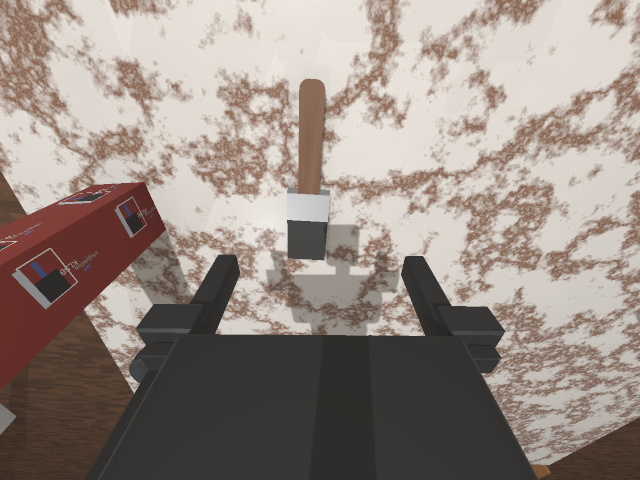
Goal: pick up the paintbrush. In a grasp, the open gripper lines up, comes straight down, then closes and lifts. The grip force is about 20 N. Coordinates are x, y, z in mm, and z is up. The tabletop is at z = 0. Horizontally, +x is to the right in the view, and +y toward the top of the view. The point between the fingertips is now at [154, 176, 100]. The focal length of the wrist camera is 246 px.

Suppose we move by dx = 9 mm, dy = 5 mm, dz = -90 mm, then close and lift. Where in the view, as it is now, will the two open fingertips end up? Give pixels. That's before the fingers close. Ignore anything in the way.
[277, 194] and [384, 194]

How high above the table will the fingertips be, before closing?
9 mm

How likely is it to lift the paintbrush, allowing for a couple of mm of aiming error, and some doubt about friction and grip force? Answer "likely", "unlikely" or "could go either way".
could go either way

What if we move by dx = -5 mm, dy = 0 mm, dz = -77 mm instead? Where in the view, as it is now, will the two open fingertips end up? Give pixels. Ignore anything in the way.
[258, 205] and [370, 206]

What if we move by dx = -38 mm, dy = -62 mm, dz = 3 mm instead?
[200, 334] and [332, 335]
